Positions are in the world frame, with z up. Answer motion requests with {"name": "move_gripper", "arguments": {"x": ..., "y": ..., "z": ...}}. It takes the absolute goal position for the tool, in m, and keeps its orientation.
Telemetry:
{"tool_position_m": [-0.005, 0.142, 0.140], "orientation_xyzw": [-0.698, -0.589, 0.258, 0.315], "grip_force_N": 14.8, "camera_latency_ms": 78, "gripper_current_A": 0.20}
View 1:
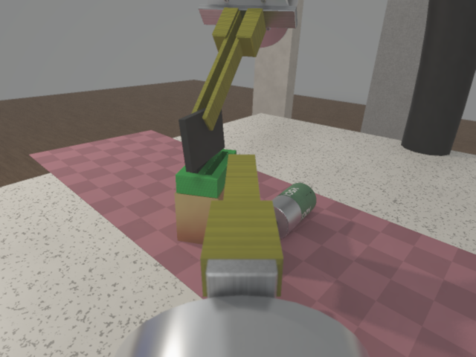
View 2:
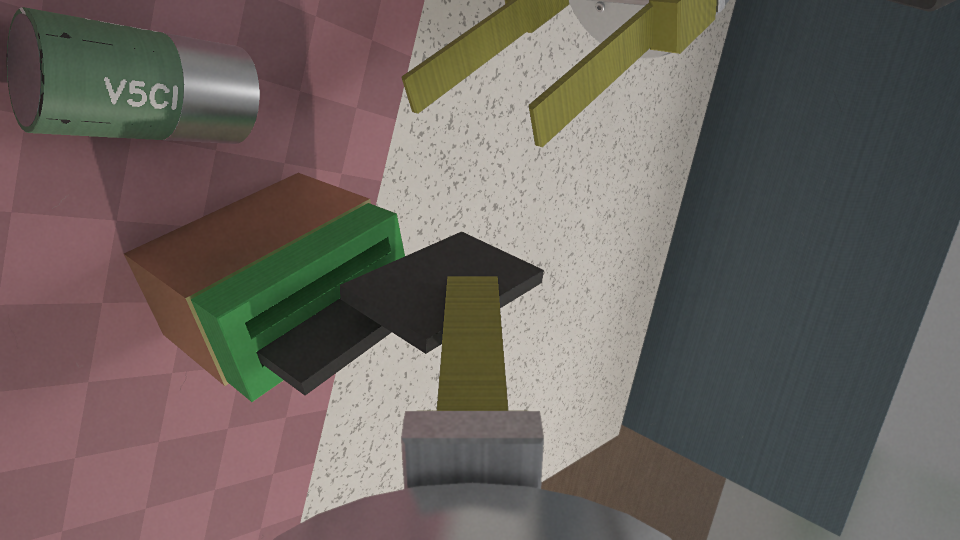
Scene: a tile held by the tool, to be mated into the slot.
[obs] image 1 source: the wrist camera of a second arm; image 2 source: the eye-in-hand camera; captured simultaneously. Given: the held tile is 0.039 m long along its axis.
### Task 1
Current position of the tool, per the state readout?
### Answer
[-0.005, 0.142, 0.140]

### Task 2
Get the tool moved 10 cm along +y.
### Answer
{"name": "move_gripper", "arguments": {"x": -0.005, "y": 0.242, "z": 0.140}}
